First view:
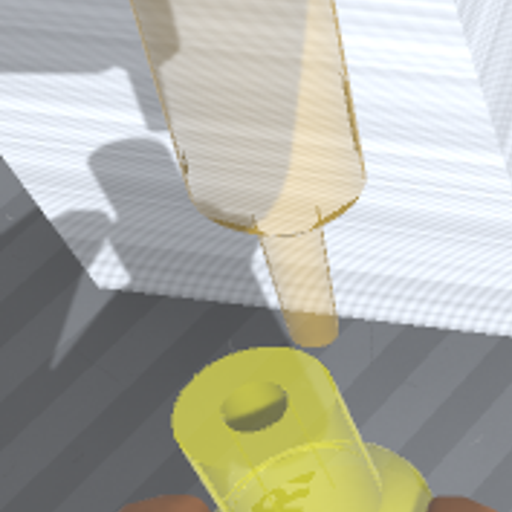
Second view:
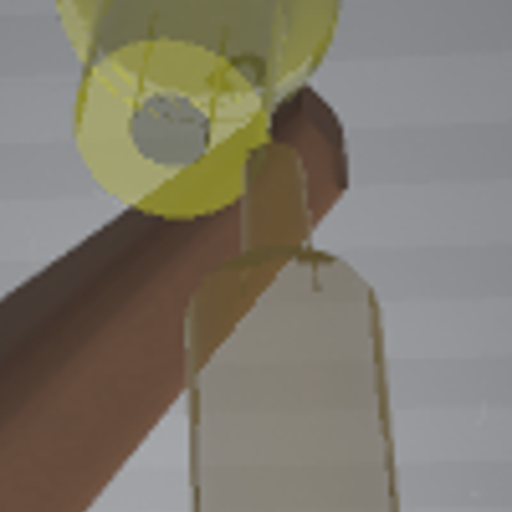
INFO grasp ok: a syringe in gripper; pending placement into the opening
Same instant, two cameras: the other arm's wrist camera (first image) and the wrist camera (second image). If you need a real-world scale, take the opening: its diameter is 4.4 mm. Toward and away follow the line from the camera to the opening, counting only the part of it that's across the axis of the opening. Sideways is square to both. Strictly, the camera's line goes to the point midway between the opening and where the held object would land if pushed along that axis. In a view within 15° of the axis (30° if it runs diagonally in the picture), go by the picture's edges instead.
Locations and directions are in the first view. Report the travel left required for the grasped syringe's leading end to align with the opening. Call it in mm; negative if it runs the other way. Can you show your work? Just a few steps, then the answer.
Tip at [314, 330], opening at [254, 406]
Gap along the axis ≈ 2.8 mm
Pushed straight in, it lands at [327, 357]
Its miss has a component of 86.8 px right
Scale that way ≈ 15.49 px/mm
Offset = 86.8 / 15.49 = 5.6 mm
Answer: 5.6

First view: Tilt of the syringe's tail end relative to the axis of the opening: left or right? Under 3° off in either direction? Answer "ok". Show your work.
Tip at [314, 330]
20 mm back along its center line: [254, 82]
If it were straight, that would be at [201, 89]
The difference has a component of 50.5 px right
At about 18.46 px/mm, that's 50.5 / 18.46 = 2.7 mm
Its tail end leans asin(2.7 / 20) = 8° that way, so its tip points left
Answer: Right

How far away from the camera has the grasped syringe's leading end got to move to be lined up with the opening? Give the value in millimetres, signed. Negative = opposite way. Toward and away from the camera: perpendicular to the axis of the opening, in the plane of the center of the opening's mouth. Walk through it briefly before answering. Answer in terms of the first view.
The first view: tip at [314, 330], opening at [254, 406]
The second view: tip at [273, 166], opening at [170, 130]
Let g be the gap along the axis, d the offset away from the first view's camera, and s the offset to the right in the first view
s ≈ 5.6 mm
In the first view it looks 3.0 mm out along the axis: 0.7 g + 0.71 d - 0.03 s = 3.0
In the second view it looks 0.6 mm out along the axis: 0.53 g - 0.84 d + 0.09 s = 0.6
Solving: g = 2.8 mm, d = 1.7 mm
Answer: -1.7
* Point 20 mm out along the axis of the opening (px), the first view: [130, 179]
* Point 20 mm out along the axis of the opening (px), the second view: [129, 352]
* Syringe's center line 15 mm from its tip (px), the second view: [285, 351]
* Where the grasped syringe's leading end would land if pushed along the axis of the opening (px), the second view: [277, 138]

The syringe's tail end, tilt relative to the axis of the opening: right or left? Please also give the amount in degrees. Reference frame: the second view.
Right, 8°
